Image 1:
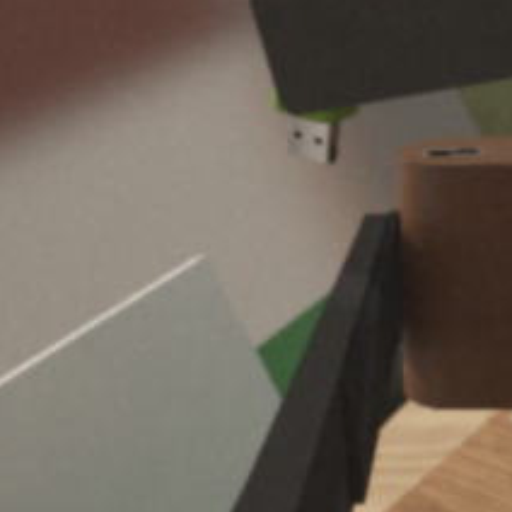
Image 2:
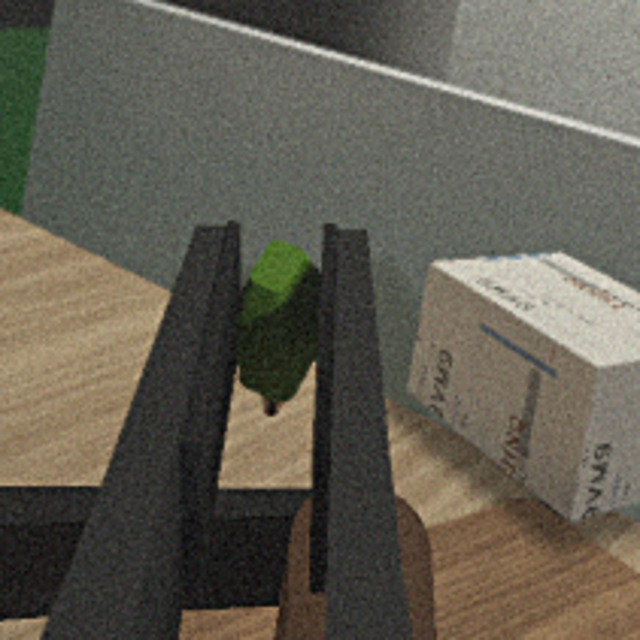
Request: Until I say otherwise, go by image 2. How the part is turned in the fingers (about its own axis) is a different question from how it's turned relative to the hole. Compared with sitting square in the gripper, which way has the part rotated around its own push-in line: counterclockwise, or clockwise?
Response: It has rotated clockwise, by 24.2 degrees.
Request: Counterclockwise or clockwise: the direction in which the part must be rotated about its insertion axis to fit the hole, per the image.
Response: counterclockwise
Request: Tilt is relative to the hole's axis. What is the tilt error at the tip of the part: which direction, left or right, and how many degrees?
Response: Right, 4.7°
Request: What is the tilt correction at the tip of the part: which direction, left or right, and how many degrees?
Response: Left, 4.7°
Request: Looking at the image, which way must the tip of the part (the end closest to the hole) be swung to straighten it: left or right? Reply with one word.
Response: left
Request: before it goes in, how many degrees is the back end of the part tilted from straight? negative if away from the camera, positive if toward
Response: +8.0°
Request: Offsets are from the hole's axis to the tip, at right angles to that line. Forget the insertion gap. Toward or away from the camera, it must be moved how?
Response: Toward the camera
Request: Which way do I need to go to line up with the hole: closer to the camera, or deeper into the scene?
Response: Closer to the camera.
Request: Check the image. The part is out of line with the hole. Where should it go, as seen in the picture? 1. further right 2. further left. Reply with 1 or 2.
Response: 1
